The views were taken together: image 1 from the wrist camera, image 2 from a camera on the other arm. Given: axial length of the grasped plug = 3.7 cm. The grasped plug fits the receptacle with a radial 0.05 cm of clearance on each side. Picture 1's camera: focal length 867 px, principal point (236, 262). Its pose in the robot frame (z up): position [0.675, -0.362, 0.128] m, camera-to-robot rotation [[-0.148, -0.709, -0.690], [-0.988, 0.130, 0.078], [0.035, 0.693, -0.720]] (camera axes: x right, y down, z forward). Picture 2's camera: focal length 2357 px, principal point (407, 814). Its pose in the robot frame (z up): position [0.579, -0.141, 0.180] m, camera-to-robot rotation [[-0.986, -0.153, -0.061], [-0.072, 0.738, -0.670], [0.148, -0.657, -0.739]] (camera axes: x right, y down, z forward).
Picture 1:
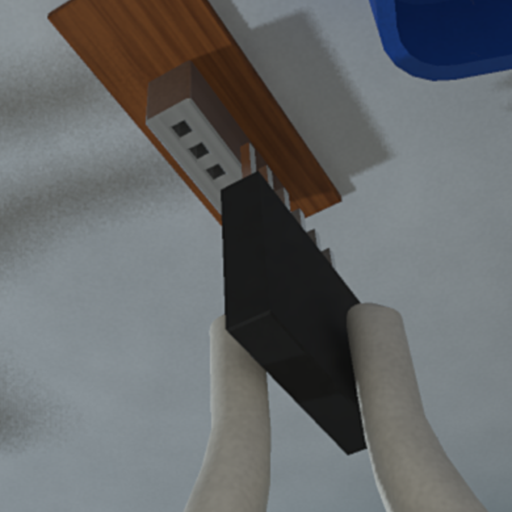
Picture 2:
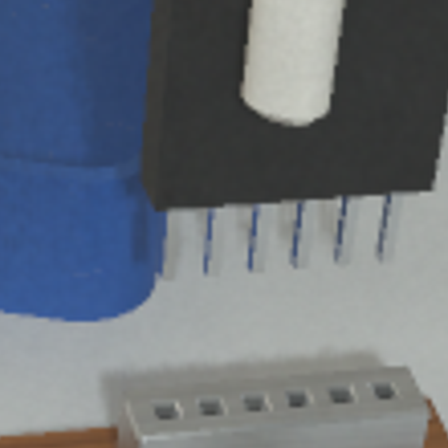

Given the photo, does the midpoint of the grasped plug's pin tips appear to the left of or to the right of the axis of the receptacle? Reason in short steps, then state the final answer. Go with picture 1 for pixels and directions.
Leading end at (289, 202), receptacle at (224, 183)
Gap along the axis ≈ 10.0 mm
Pushed straight in, it lands at (284, 163)
Its miss has a component of 62.1 px right
Scale that way ≈ 6.02 px/mm
Offset = 62.1 / 6.02 = 10.3 mm
Answer: Right

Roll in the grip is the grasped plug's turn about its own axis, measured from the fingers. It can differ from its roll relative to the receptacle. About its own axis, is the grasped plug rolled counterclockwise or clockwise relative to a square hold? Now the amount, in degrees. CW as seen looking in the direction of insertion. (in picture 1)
Counterclockwise, 30°

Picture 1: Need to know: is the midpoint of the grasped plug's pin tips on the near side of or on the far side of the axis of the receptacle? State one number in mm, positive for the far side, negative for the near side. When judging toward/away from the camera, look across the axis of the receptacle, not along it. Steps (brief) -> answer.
Picture 1: leading end at (289, 202), receptacle at (224, 183)
Picture 2: leading end at (277, 267), receptacle at (277, 399)
Let g be the gap along the axis, d the offset away from picture 1's camera, and s the offset to the right in picture 1
s ≈ 10.3 mm
In picture 1 it looks 3.5 mm out along the axis: 0.63 g + 0.78 d - 0.04 s = 3.5
In picture 2 it looks 14.4 mm out along the axis: 0.78 g - 0.06 d + 0.62 s = 14.4
Solving: g = 10.0 mm, d = -3.1 mm
Answer: -3.1

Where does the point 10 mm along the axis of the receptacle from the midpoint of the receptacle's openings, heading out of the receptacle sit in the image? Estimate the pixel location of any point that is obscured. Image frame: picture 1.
(225, 222)

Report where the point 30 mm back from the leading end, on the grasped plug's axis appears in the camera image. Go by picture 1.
(307, 349)

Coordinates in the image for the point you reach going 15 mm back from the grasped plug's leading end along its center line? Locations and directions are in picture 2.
(292, 150)

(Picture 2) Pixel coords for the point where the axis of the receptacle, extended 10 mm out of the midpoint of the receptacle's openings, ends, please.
(287, 327)

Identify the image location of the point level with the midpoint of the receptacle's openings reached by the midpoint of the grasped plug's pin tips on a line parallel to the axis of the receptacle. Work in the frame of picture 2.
(268, 339)

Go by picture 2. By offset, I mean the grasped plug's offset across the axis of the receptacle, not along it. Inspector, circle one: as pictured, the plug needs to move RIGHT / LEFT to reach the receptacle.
Right

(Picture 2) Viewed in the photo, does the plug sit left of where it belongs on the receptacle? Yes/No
Yes
